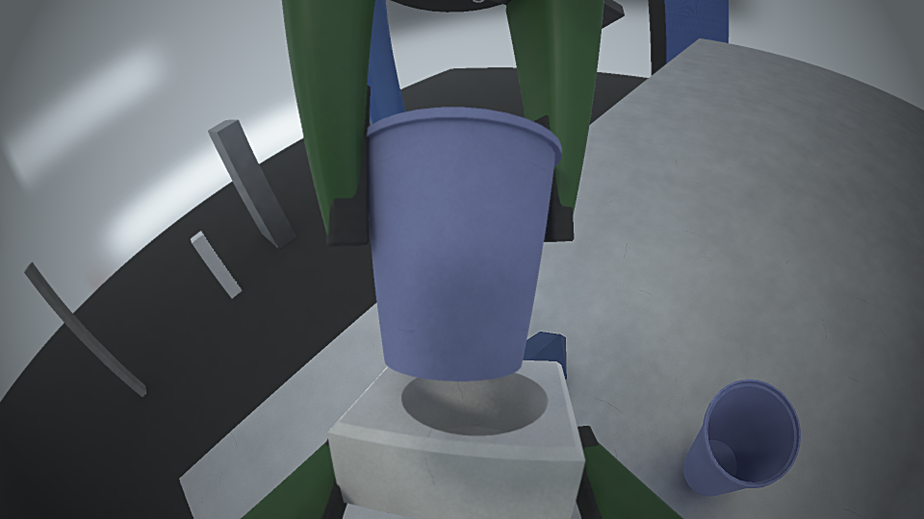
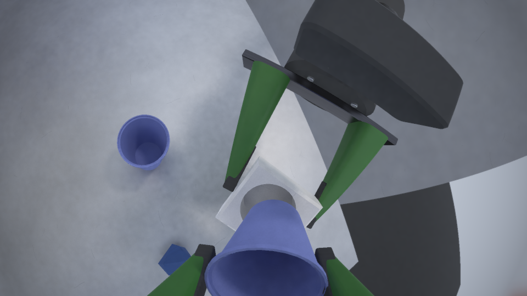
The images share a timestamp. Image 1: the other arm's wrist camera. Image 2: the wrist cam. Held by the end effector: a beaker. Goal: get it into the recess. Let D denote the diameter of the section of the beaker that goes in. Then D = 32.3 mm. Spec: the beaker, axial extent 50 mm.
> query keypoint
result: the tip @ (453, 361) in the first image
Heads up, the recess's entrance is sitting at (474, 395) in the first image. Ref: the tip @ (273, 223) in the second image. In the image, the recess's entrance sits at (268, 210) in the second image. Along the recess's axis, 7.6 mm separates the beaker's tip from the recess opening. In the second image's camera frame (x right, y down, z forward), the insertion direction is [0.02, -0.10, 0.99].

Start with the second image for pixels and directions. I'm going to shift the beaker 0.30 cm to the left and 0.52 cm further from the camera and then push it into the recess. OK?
Not yet. That move goes the wrong way. Swing the beaker's rear end 5° to the right and 7° nearer to the camera, pivoting on its tip. Move the beaker 0.30 cm to the left and 0.52 cm nearer to the camera. Then push it straight in.
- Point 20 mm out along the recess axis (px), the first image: (477, 314)
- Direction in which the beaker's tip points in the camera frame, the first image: [-0.03, 1.00, -0.04]
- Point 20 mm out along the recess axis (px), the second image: (268, 225)
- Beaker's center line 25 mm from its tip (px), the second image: (270, 251)
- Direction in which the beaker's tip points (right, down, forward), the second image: [0.11, -0.22, 0.97]
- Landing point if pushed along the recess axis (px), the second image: (273, 218)
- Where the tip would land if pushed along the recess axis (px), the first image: (452, 389)

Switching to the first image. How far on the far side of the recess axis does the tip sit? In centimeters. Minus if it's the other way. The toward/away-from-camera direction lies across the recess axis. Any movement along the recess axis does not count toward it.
+0.29

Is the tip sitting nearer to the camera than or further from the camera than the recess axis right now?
Further
